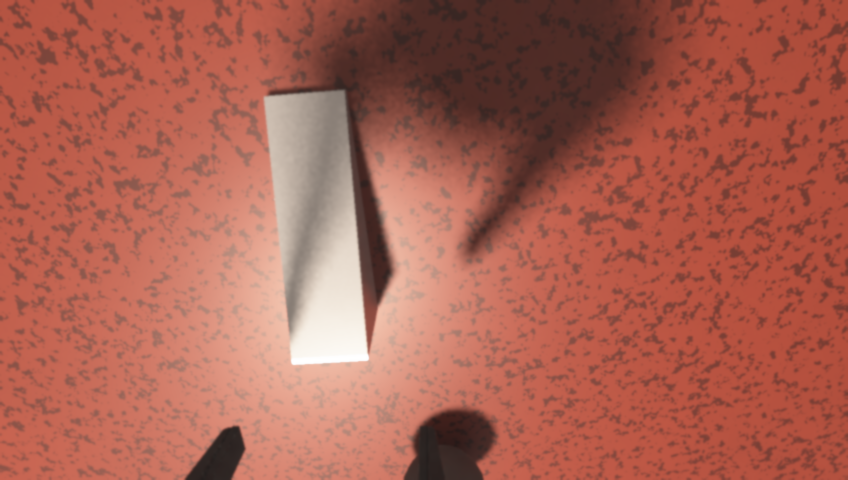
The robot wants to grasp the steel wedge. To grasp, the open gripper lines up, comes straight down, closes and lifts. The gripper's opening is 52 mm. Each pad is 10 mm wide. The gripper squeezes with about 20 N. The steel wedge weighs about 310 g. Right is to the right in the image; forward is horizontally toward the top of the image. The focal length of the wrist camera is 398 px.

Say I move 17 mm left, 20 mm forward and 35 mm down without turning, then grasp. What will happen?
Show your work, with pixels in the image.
Open fingertips: (226, 311) and (373, 310)
Their height above the table: 22 mm
Way in: clear.
The fingers overlap it by 7 mm from their tips.
Width at the pads: 26 mm
Once gripped, the pads press on it head-on.
Weight: about 310 g
Center of mass: (328, 255), 17 mm horizontally from the middle of where it's gripped
The pads can hold that.
Answer: It's held firmly, and lifts cleanly.
